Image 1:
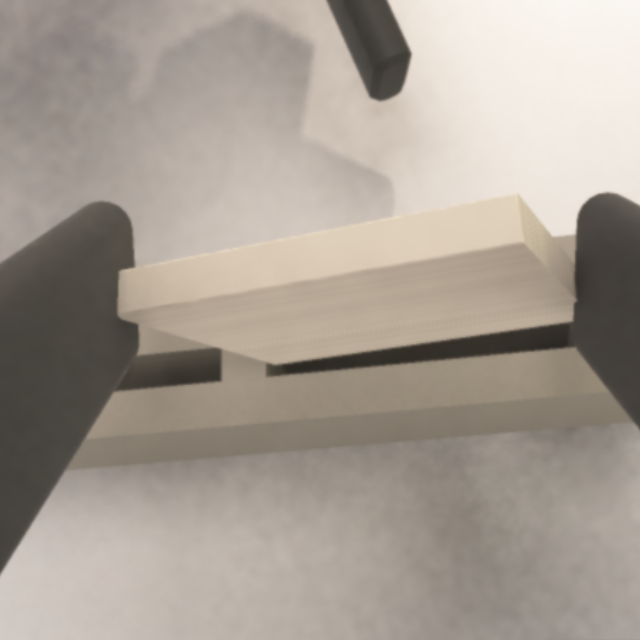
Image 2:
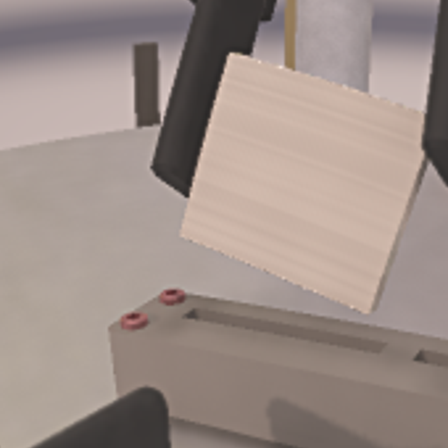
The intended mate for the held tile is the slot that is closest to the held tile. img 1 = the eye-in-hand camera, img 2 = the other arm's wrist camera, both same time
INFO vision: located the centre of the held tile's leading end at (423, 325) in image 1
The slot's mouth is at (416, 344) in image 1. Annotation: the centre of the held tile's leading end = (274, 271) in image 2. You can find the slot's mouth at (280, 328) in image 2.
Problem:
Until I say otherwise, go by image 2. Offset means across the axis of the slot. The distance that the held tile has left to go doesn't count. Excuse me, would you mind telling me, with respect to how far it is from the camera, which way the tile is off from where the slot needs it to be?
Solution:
Too far from the camera

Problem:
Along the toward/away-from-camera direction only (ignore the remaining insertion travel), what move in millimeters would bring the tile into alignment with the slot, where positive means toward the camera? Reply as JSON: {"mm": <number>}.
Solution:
{"mm": 2.7}

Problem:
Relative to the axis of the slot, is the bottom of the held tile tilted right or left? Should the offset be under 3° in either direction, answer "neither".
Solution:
left

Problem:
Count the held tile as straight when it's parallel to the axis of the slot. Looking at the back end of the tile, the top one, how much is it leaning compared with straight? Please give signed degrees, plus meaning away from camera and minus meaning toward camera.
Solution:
+2°

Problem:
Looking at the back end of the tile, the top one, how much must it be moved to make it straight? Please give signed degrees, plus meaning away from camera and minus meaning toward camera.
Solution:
-2°

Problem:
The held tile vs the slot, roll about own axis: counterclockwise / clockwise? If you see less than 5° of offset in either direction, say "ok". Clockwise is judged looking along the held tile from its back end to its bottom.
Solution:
ok

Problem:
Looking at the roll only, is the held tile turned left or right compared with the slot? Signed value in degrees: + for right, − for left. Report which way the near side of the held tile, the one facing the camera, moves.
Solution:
-1

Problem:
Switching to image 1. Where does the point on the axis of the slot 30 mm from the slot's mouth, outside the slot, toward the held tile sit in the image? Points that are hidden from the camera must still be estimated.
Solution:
(394, 272)

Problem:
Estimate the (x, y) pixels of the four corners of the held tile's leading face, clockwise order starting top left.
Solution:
(273, 331), (588, 281), (593, 318), (275, 364)

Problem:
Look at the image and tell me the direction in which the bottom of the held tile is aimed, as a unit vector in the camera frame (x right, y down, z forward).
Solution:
[0.40, 0.23, 0.89]

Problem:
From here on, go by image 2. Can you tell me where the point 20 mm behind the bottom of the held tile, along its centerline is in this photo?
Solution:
(299, 188)

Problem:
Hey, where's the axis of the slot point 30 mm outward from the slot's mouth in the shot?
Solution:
(279, 203)

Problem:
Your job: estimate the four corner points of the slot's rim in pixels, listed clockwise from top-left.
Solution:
(181, 317), (194, 307), (388, 343), (379, 354)

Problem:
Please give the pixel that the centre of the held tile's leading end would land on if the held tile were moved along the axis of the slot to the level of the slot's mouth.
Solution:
(275, 324)

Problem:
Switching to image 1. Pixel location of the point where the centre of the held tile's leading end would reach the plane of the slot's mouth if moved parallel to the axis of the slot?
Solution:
(431, 353)

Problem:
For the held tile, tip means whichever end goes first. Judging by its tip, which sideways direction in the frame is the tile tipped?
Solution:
Right
